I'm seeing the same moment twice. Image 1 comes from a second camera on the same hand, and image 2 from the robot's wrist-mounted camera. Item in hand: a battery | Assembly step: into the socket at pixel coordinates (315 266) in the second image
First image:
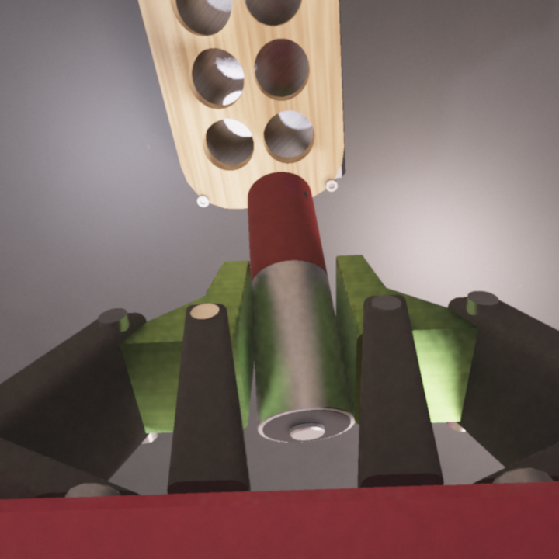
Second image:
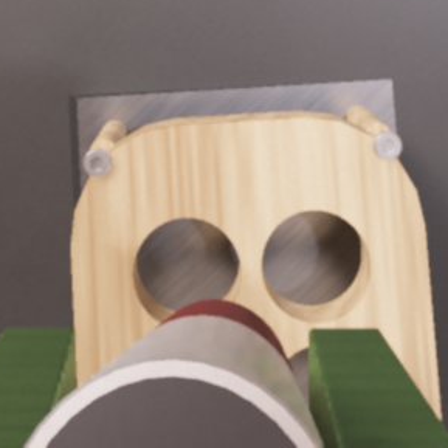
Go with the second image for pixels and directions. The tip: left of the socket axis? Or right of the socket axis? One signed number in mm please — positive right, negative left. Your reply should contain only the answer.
-17.4

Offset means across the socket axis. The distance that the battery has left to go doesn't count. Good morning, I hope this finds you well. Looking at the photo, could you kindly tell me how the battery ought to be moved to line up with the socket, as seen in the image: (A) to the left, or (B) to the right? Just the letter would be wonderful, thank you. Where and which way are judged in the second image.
B
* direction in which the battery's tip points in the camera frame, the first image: [-0.08, -0.78, 0.62]

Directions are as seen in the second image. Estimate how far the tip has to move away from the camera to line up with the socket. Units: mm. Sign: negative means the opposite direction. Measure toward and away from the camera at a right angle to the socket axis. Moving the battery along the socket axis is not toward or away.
6.1

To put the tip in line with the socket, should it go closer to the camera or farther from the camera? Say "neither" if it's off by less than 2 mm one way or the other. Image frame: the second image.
farther

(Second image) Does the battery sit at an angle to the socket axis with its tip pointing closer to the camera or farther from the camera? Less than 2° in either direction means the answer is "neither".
farther

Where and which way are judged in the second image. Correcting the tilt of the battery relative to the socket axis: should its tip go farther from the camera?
no
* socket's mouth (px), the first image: (228, 145)
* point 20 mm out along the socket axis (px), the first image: (223, 162)
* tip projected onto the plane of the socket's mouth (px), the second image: (212, 251)
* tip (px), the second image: (215, 383)
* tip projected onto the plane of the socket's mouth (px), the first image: (277, 149)
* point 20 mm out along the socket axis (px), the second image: (333, 313)
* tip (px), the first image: (279, 197)
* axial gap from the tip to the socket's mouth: 47.1 mm
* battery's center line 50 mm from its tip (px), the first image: (298, 355)
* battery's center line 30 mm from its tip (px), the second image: (204, 432)

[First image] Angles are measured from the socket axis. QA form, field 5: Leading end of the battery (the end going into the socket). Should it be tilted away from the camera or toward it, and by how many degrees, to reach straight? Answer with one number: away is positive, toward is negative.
17°
